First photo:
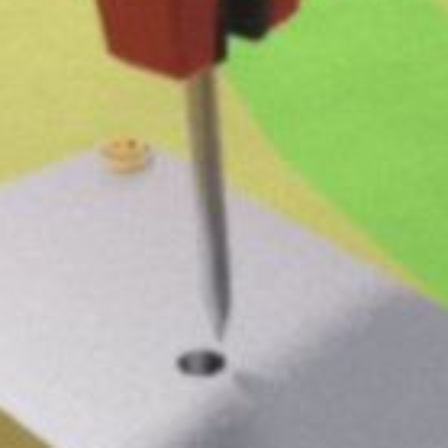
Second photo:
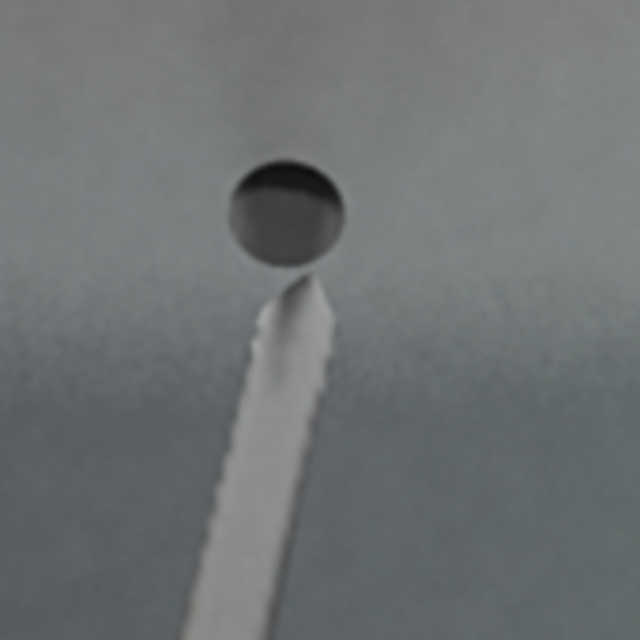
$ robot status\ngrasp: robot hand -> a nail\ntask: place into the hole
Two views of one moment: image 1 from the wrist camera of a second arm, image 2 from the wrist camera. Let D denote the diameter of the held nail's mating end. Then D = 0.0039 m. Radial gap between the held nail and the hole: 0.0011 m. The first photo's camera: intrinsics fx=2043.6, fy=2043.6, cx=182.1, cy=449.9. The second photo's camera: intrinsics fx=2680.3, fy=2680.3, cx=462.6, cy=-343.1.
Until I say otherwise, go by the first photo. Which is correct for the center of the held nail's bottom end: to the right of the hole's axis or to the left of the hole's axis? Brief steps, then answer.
Leading end at x=220, y=341, hole at x=201, y=363
Gap along the axis ≈ 3.2 mm
Pushed straight in, it lands at x=221, y=363
Its miss has a component of 19.4 px to the right
Scale that way ≈ 8.39 px/mm
Offset = 19.4 / 8.39 = 2.3 mm
So: right

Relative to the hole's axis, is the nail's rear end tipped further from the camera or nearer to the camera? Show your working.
If it were straight, the nail would be seen about 57° from end-on
It's seen about 55° from end-on
Its rear end leans 57 - 55 = 2° nearer to the camera, so its leading end points further from the camera
So: nearer
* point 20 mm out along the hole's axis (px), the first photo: x=198, y=216
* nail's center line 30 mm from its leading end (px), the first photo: x=202, y=115
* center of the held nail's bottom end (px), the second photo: x=309, y=276
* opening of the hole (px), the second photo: x=286, y=214
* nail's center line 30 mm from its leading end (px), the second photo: x=232, y=610
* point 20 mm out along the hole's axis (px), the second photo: x=263, y=411
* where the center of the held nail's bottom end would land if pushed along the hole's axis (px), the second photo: x=312, y=248

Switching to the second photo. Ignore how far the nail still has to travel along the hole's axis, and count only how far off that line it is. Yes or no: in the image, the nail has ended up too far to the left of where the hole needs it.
No

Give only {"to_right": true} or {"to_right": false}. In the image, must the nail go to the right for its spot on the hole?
{"to_right": false}
